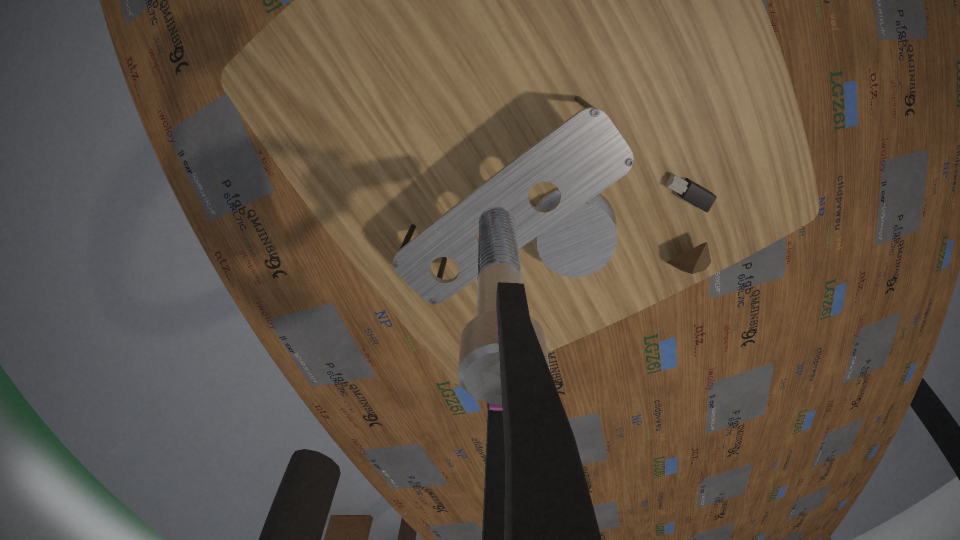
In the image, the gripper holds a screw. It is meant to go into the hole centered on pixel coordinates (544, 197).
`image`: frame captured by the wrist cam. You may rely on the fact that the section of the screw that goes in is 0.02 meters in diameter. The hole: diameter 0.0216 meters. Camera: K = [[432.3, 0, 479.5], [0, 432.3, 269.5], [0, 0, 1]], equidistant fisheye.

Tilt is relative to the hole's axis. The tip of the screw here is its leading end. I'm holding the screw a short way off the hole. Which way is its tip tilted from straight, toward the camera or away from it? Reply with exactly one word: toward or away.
toward
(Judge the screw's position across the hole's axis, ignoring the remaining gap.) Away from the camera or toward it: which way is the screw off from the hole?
toward
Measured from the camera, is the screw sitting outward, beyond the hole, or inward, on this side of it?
Inward
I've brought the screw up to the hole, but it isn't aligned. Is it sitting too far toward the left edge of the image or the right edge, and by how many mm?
The left edge, 29.5 mm
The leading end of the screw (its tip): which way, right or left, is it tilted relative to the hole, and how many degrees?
Left, 1.9°
